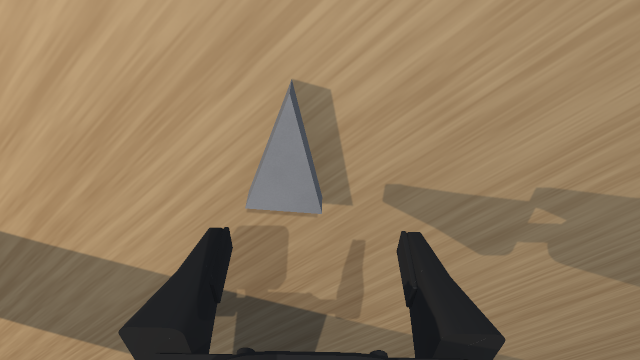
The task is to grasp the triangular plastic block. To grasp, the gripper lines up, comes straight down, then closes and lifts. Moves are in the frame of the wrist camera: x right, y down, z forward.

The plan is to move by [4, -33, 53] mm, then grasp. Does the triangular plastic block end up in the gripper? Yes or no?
No

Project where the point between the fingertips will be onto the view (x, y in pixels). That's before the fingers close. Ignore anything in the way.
[324, 160]
